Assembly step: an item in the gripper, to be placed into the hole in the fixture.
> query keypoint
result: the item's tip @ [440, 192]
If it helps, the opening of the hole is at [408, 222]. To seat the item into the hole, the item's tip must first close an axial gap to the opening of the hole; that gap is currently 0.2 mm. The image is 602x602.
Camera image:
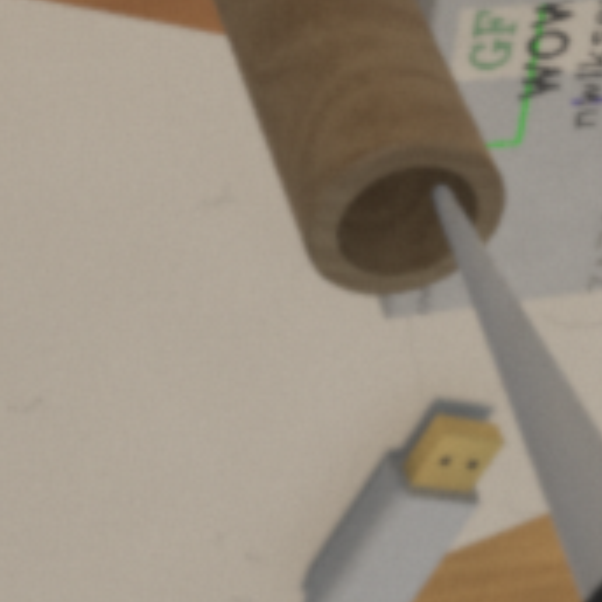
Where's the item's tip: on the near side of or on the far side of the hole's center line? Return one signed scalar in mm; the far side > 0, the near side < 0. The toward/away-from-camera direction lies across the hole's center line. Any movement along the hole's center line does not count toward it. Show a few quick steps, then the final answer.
Tip at [440, 192], hole at [408, 222]
Gap along the axis ≈ 0.2 mm
Pushed straight in, it lands at [439, 190]
Its miss has a component of 16.0 px to the near side
Scale that way ≈ 9.49 px/mm
Offset = 16.0 / 9.49 = 1.7 mm
Answer: -1.7
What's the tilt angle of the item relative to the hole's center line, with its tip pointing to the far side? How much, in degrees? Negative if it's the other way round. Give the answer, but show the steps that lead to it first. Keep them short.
If it were straight, the item would be seen about 45° from end-on
It's seen about 40° from end-on
Its back end leans 45 - 40 = 5° to the near side, so its tip points to the far side
Answer: +5
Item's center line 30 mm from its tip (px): [572, 460]
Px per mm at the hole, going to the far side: 9.4
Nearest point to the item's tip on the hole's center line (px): [409, 223]
